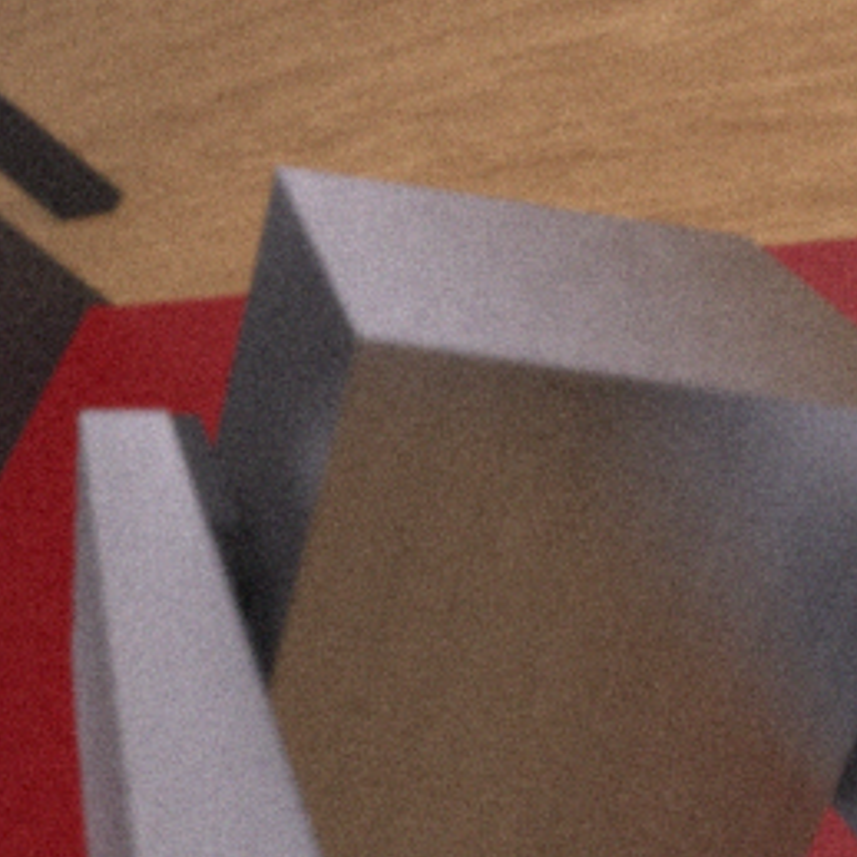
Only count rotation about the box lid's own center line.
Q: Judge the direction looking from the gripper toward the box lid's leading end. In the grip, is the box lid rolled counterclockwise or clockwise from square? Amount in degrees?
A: 7.8 deg clockwise
